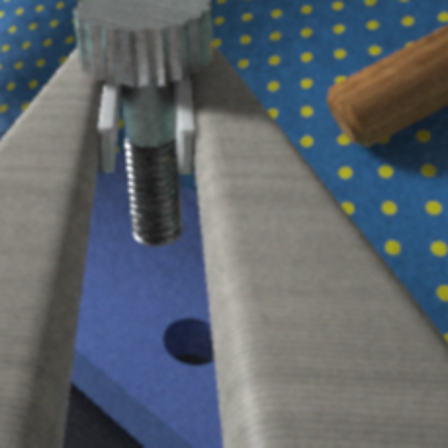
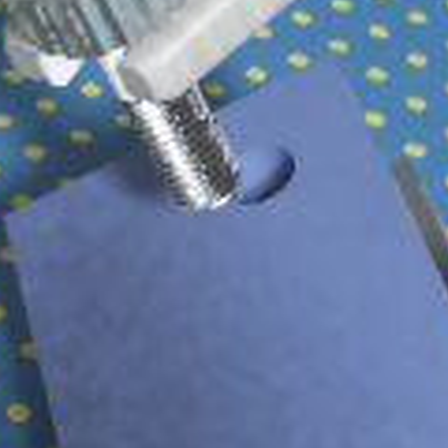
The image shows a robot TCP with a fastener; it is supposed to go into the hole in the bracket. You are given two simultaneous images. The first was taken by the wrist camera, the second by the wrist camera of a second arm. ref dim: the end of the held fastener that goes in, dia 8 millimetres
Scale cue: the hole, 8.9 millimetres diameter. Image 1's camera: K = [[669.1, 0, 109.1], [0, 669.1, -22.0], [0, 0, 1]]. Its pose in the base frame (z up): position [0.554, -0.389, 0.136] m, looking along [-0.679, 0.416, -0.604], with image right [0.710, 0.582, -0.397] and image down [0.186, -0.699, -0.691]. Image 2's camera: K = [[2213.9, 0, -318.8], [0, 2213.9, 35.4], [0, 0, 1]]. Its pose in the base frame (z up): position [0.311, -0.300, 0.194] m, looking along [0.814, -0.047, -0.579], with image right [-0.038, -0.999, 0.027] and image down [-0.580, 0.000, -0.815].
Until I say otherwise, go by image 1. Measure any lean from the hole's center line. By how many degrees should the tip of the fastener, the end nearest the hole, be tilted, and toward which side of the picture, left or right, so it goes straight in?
4° to the left
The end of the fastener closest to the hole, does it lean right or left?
It leans right.
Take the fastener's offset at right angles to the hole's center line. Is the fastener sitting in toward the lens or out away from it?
out
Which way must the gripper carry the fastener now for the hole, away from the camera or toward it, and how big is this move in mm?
Toward the camera, 10 mm.
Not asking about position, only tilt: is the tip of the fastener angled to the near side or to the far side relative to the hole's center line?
far side
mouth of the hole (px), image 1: (193,340)
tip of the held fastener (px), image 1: (157,231)
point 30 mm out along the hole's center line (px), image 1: (200,158)
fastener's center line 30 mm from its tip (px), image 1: (145,56)
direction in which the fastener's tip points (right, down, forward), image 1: [0.08, 0.95, 0.30]
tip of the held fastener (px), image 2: (207,185)
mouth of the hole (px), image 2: (258,174)
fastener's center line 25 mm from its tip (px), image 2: (125,26)
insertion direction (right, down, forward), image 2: [0.54, 0.67, 0.51]
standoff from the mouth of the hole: 11 mm
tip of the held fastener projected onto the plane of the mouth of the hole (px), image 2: (249,249)
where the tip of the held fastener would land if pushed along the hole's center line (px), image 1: (156,291)
